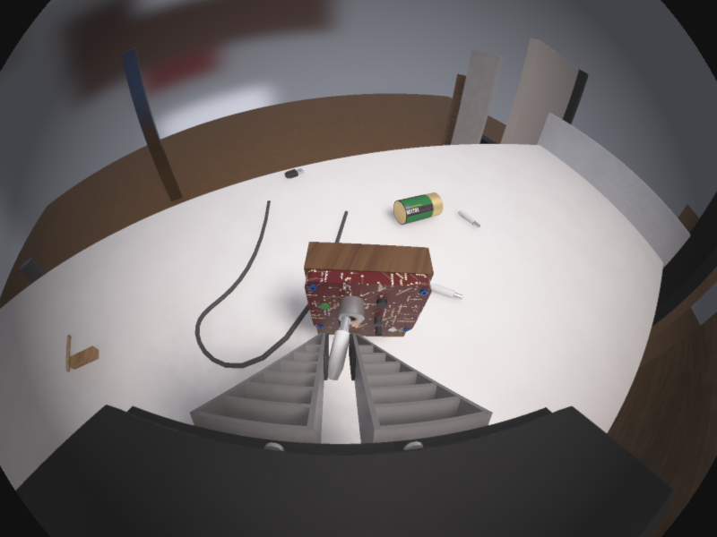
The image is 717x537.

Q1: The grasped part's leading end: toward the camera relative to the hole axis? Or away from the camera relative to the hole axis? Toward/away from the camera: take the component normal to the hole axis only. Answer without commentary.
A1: toward

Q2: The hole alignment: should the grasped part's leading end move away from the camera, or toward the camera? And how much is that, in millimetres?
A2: away, 4 mm

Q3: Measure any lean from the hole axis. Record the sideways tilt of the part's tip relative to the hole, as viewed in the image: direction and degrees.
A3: Right, 8.8°

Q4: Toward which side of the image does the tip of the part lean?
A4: Right
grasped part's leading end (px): x=346, y=317
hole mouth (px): x=351, y=318
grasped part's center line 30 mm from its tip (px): x=335, y=363
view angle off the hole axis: 63.0 deg
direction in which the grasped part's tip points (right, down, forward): [0.18, -0.76, 0.63]
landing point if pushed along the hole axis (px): x=346, y=315
